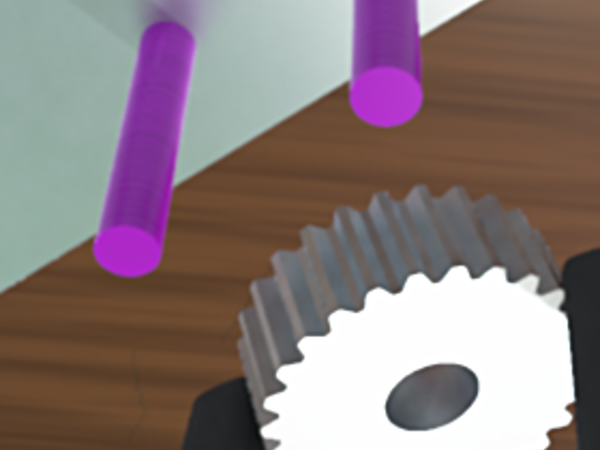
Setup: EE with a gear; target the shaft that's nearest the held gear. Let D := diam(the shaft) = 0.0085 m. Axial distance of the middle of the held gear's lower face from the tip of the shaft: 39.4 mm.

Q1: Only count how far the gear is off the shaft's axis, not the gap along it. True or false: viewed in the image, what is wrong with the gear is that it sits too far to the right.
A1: True

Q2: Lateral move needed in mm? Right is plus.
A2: -1.2 mm

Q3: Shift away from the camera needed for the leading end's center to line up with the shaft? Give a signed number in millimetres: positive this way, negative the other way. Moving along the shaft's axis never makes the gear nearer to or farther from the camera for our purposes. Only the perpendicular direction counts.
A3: 2.3

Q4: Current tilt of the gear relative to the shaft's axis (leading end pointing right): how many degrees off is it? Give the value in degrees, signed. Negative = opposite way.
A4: -15

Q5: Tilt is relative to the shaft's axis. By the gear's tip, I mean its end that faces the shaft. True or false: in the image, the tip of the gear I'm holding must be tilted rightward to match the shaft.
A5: True
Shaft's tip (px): (385, 97)
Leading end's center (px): (398, 313)
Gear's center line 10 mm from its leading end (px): (427, 386)
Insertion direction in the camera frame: [-0.02, -0.65, 0.76]
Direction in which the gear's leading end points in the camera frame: [-0.29, -0.64, 0.71]
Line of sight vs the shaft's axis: 35°
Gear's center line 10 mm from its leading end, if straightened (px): (398, 387)
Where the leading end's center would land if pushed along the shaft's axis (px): (395, 81)
